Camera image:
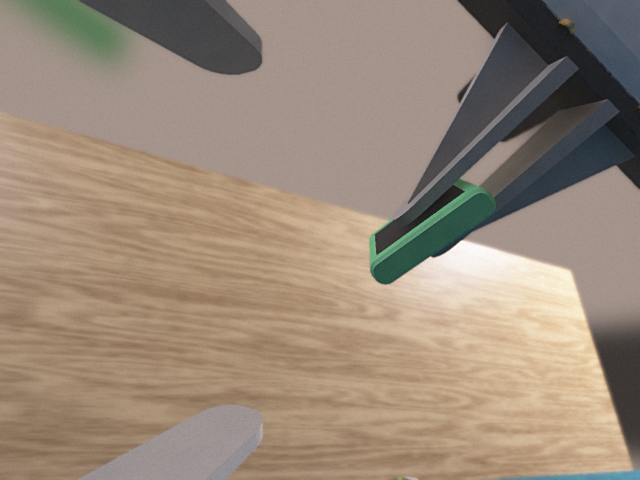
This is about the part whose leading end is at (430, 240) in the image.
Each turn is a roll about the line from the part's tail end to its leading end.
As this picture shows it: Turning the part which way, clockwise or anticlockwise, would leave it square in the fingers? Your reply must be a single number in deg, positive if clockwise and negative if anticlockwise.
-7

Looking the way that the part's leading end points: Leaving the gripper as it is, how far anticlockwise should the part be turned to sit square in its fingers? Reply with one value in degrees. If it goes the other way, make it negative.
-7
